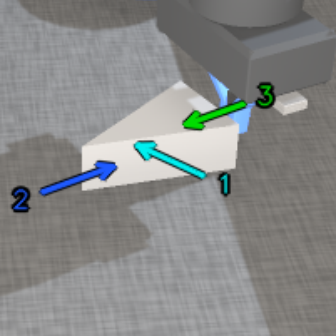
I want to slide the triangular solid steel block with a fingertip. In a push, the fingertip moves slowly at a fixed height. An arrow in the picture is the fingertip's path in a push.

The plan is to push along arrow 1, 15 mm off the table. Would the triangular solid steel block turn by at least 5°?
Yes
